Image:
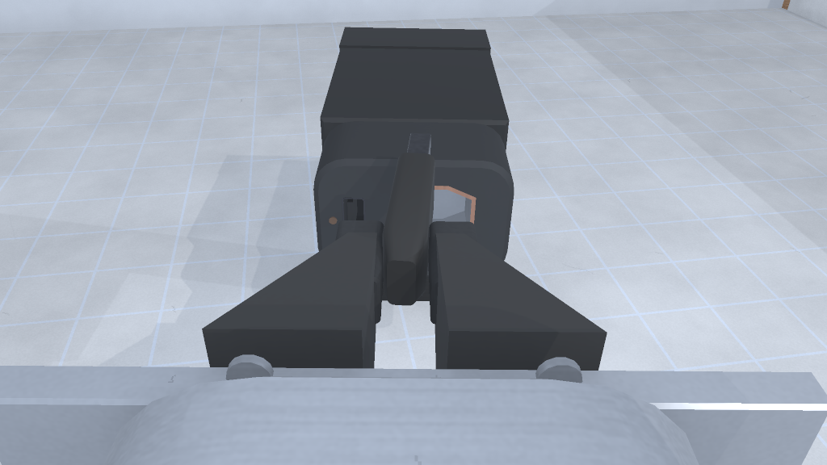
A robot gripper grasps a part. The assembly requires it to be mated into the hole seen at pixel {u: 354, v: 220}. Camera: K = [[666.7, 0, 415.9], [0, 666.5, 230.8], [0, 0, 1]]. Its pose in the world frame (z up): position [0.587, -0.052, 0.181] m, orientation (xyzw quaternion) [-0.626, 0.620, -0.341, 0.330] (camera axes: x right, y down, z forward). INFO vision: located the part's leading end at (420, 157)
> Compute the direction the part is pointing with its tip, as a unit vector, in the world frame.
[1.00, -0.07, 0.00]
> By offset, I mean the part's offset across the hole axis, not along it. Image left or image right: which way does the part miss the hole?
Image right
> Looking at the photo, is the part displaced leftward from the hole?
No
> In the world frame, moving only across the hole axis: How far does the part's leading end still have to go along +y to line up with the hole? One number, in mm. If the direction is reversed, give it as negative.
16.0
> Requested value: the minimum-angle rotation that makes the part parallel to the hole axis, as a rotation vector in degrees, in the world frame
[0, 0, 4]
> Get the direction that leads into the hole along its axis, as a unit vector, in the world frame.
[1.00, 0.00, 0.00]
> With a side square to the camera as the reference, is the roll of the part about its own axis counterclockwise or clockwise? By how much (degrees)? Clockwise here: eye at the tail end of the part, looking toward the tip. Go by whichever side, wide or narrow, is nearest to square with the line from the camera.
Counterclockwise, 6.5 deg
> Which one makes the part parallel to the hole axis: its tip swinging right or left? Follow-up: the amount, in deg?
Left, 4.2 deg
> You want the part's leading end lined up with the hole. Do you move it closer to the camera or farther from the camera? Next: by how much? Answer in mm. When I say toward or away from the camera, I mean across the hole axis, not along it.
Farther, 22.7 mm
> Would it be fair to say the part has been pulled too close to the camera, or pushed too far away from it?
pulled
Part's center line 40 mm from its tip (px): (404, 263)
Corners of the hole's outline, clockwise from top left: (343, 198), (363, 199), (364, 241), (345, 240)
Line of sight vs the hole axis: 32.9 deg
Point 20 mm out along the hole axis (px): (347, 268)
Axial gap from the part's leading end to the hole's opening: 7.4 mm
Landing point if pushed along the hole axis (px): (420, 142)
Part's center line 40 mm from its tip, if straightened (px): (421, 263)
